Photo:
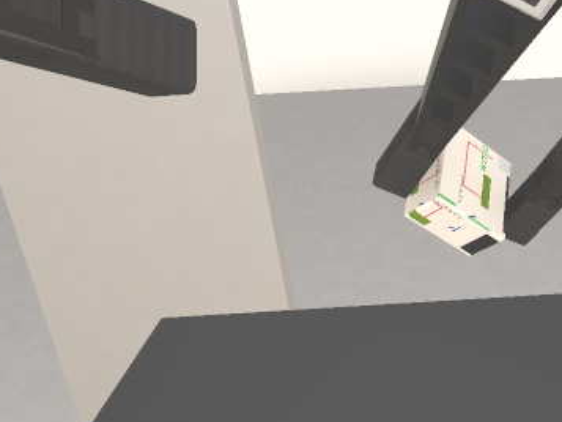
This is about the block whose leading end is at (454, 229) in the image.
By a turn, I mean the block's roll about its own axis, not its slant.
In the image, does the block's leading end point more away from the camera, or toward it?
toward

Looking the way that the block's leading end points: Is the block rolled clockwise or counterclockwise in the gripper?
counterclockwise
